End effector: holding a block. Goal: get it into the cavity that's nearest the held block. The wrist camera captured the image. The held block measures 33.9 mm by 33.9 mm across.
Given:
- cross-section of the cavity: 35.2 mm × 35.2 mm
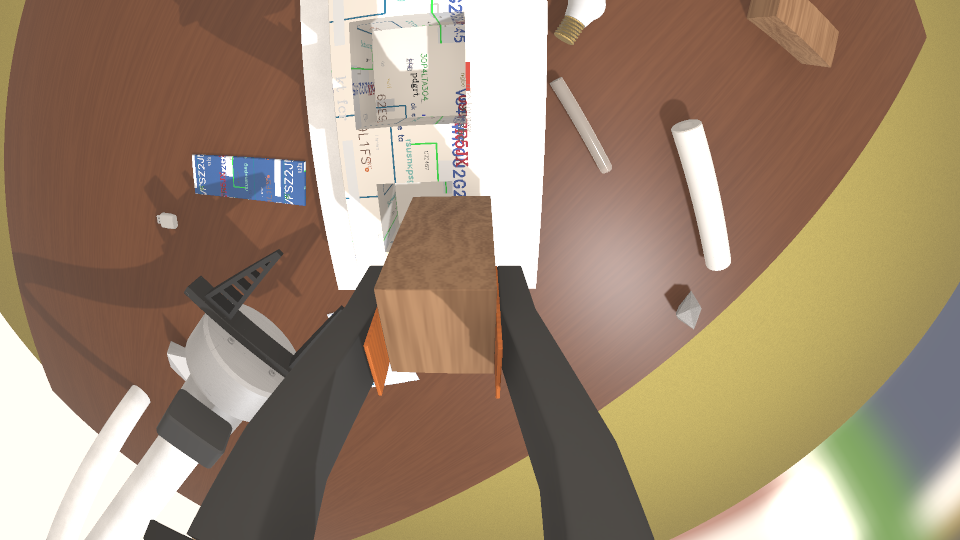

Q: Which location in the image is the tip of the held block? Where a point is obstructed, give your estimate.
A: (452, 230)
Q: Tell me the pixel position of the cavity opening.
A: (416, 218)
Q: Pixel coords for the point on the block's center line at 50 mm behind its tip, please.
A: (443, 297)
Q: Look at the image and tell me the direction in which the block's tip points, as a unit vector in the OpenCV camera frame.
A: [0.00, -0.54, 0.84]
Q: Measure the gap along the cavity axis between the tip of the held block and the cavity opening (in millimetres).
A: 7.1 mm
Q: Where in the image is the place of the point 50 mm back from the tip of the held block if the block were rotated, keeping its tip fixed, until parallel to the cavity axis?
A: (444, 290)
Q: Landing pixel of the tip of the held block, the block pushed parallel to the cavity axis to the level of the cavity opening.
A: (453, 224)
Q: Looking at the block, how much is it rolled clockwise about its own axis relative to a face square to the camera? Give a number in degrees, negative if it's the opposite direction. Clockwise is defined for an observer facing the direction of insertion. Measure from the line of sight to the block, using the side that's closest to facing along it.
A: -9.5
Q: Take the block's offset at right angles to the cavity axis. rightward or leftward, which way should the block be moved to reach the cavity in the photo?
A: leftward
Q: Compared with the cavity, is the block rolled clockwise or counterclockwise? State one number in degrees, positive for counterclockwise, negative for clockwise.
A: -0.6
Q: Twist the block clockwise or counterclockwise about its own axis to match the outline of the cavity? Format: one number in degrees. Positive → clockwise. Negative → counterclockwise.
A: -0.6
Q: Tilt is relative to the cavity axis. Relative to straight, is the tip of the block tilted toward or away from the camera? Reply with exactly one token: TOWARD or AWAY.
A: TOWARD
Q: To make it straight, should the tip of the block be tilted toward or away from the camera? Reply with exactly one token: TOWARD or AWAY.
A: AWAY
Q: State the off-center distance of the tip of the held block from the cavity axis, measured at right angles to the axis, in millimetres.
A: 17.9 mm
